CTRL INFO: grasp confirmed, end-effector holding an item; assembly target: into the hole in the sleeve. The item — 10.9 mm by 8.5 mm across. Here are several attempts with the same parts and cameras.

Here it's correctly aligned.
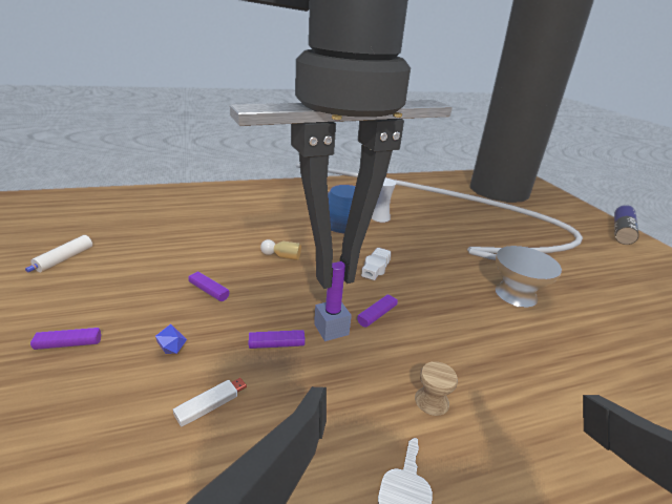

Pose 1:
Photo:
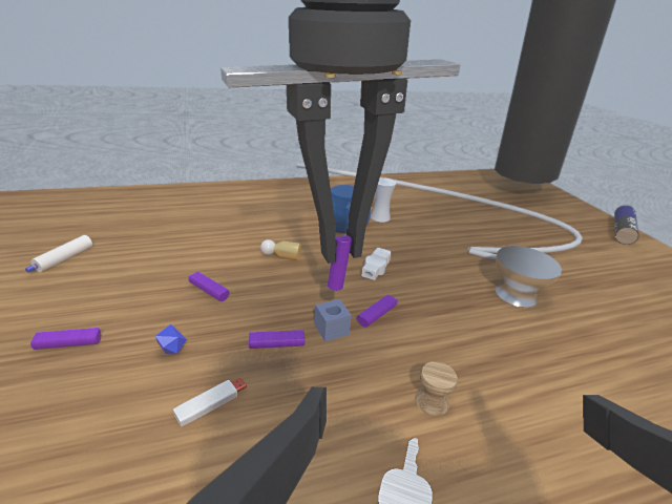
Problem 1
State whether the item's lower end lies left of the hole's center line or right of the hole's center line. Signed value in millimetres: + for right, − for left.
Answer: 0
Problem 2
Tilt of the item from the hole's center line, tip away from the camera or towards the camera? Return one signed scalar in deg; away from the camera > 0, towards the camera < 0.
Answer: -2
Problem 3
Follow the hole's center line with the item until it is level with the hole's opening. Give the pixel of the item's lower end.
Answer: [333, 309]

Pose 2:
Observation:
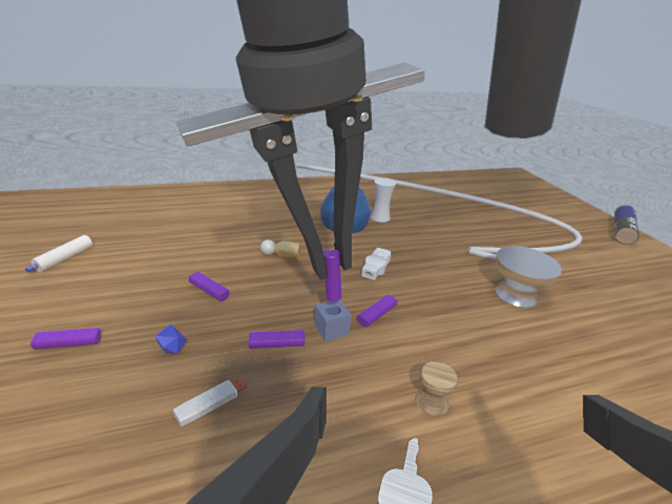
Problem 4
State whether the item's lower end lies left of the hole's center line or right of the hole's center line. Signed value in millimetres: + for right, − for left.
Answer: 0
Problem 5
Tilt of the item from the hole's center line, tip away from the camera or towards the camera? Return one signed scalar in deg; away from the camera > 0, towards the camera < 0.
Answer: 3
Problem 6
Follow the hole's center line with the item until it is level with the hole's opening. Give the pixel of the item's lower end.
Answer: [333, 309]

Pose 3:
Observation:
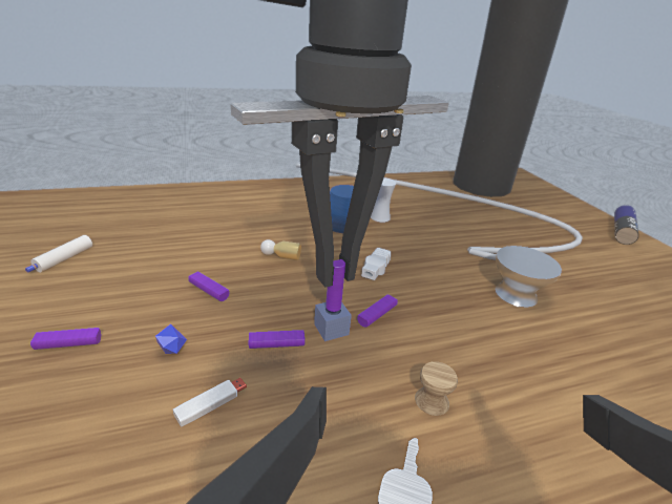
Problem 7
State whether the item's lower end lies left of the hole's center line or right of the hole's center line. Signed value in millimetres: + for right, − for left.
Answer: 0
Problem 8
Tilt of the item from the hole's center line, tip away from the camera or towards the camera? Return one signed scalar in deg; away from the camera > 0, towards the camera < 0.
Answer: 0
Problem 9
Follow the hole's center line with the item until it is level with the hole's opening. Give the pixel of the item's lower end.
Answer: [333, 309]

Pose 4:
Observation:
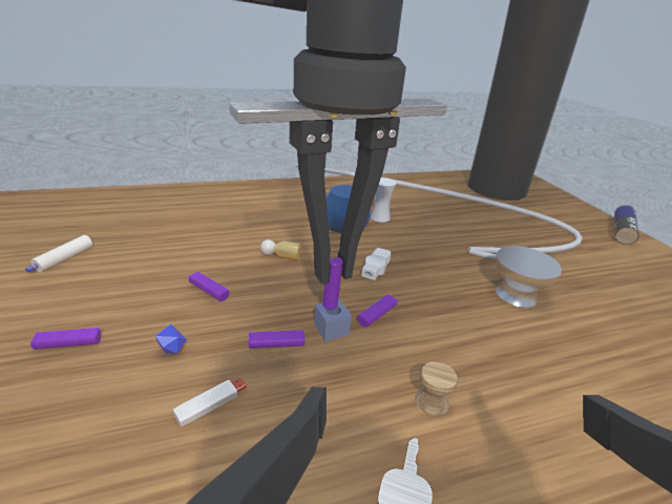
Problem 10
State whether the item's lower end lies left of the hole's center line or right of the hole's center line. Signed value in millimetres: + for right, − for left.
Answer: -2
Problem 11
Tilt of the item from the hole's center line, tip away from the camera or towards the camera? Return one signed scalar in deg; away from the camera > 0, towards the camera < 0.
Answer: -2
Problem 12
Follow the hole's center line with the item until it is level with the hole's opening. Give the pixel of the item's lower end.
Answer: [330, 305]
